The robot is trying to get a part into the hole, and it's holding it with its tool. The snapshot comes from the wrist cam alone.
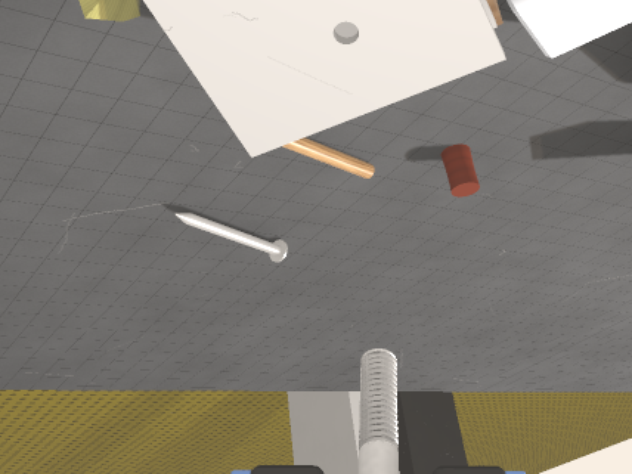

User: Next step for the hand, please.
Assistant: Shift the part 8.0 mm left and 3.5 mm towards the camera. Then guide it straight in.
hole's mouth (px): (346, 33)
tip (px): (378, 359)
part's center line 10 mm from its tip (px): (378, 427)
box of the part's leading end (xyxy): [361, 347, 396, 371]
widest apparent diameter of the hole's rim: 26 px
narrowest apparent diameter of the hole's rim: 22 px
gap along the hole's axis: 84.6 mm
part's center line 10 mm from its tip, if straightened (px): (378, 428)
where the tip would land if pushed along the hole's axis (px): (380, 47)
